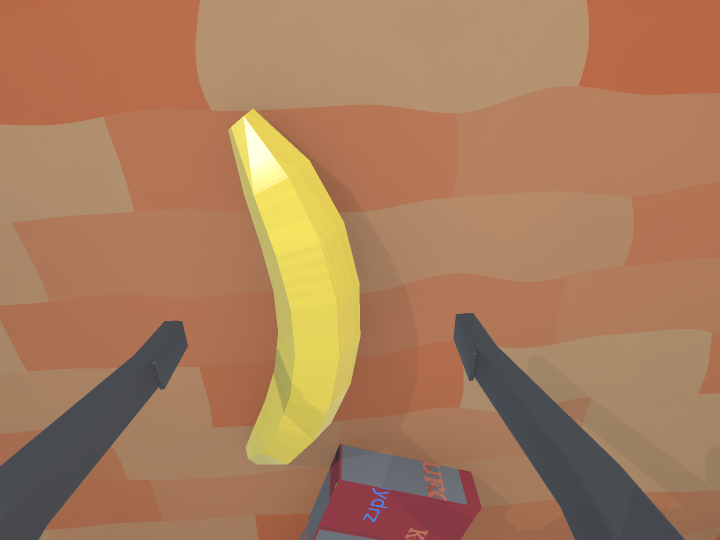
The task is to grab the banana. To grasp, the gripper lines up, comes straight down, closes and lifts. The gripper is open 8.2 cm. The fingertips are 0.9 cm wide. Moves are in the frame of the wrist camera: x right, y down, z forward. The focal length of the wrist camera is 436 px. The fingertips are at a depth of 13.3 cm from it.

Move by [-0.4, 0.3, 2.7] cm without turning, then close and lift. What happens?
It's held firmly, and lifts cleanly.

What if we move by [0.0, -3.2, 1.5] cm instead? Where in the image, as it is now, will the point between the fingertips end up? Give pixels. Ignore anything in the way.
[324, 228]

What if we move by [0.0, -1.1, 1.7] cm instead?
[325, 290]

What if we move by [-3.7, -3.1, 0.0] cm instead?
[198, 227]

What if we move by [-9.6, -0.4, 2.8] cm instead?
[69, 308]
